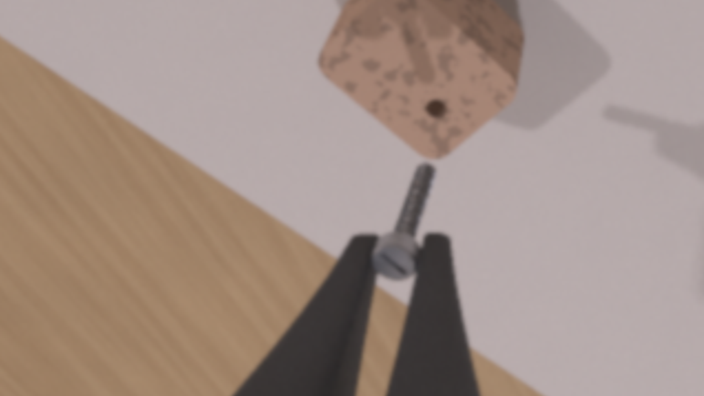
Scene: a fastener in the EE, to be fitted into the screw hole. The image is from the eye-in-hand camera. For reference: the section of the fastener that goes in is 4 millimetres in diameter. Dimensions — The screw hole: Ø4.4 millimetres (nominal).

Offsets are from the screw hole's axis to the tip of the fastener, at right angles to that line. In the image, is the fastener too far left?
No
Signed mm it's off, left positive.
-1.3 mm
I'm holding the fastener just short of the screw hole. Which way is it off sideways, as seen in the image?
Right.
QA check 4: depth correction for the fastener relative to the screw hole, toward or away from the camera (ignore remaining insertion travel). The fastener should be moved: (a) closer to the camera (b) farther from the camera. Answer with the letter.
a
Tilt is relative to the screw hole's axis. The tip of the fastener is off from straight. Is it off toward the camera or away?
away
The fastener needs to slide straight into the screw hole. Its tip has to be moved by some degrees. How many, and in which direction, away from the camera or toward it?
2 degrees, toward the camera.
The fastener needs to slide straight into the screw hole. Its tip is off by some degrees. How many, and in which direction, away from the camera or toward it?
2 degrees, away from the camera.
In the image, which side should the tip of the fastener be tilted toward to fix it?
Left
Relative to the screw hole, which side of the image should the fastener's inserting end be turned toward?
Left
